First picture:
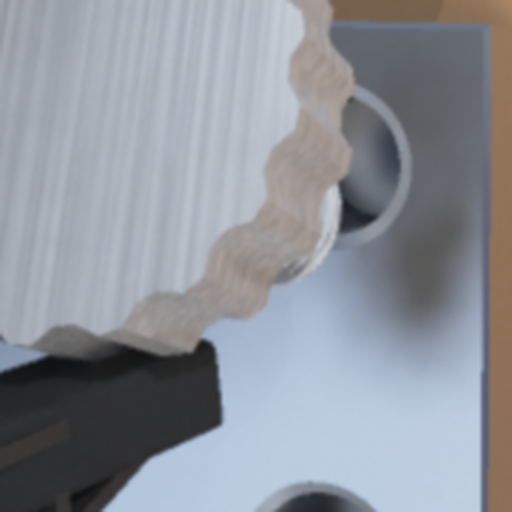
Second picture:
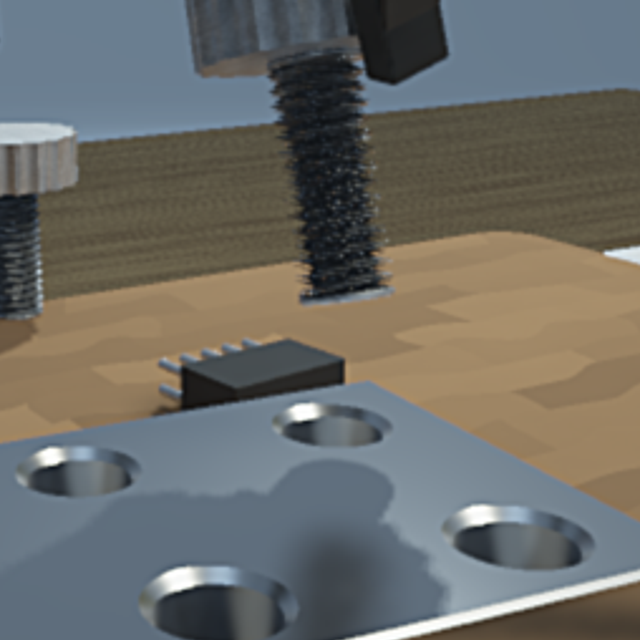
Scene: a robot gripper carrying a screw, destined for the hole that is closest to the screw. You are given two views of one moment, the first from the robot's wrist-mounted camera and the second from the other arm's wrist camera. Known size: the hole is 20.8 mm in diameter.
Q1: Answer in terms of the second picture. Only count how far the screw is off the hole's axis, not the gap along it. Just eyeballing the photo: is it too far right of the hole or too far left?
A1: It's too far right.

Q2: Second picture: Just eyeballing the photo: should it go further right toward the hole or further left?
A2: It should go further left.

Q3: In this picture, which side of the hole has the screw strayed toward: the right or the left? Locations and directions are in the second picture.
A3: It has strayed toward the right.

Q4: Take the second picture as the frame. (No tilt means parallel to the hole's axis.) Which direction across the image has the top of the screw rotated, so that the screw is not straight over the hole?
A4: Left

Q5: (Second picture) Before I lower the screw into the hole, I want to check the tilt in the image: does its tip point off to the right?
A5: Yes

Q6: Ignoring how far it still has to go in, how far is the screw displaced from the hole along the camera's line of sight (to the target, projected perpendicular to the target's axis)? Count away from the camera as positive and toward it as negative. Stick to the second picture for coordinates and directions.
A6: -3.9 mm

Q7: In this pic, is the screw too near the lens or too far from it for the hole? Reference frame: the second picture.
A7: Too near

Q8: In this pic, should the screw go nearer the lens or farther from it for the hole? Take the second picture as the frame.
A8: Farther

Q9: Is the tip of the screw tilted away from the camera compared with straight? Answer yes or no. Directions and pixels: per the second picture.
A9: no

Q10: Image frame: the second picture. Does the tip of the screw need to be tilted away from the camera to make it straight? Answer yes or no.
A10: yes
